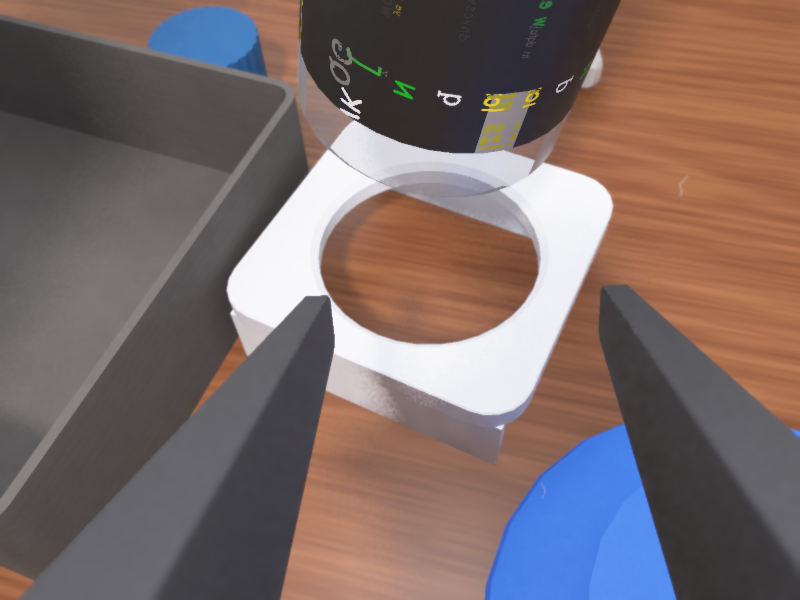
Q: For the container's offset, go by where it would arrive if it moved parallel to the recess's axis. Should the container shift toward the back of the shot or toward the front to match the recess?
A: Toward the front
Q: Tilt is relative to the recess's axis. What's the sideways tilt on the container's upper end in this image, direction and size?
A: Right, 10.2°
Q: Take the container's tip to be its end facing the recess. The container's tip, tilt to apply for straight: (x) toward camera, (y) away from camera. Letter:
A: x
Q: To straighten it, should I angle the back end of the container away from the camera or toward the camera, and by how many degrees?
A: Away from the camera, 3.0 degrees
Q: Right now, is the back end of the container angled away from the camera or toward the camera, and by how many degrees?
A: Toward the camera, 3.0 degrees
